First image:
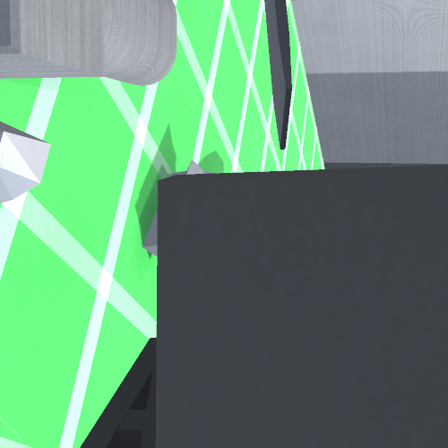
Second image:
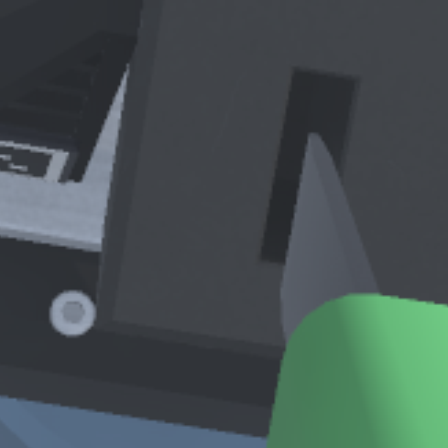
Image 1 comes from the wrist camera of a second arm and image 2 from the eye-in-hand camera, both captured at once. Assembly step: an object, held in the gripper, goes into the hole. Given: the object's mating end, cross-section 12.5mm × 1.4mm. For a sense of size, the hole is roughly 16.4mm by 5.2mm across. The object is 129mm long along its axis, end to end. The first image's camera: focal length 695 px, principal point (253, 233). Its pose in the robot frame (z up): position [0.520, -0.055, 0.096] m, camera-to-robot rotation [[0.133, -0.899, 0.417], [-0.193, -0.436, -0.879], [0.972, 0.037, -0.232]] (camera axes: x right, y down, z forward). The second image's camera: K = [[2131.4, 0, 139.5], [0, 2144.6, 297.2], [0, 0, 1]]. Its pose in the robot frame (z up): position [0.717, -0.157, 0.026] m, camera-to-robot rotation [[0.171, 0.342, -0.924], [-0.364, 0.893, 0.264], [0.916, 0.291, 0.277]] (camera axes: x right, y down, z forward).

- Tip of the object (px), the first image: (285, 121)
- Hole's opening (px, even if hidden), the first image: (314, 243)
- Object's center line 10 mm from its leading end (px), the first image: (279, 57)
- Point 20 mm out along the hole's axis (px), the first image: (299, 98)
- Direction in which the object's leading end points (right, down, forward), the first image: [0.06, 0.89, -0.45]
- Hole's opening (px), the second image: (307, 172)
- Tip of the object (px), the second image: (299, 212)
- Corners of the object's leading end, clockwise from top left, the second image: (309, 132), (318, 133), (289, 291), (280, 289)
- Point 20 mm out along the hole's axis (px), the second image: (325, 233)
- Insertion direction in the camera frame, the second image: [0.01, -0.28, 0.96]
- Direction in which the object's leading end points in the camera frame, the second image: [0.01, -0.28, 0.96]
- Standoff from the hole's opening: 17 mm
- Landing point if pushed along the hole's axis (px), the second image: (286, 162)
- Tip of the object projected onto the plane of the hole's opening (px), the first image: (297, 246)
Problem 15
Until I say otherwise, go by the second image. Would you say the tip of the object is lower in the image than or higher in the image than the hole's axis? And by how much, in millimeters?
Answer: 1 mm higher
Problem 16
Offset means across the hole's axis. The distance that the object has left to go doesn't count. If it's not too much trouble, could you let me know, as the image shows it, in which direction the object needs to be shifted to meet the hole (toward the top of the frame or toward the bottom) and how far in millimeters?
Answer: Toward the bottom of the frame, 1 mm
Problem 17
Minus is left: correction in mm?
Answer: 2 mm
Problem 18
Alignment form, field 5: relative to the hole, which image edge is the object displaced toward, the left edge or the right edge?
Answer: Left edge
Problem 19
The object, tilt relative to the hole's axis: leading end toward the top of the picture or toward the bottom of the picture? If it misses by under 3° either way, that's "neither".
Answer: neither
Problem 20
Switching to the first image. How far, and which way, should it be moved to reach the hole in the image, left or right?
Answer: 2 mm right
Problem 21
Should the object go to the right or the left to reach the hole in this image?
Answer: The right
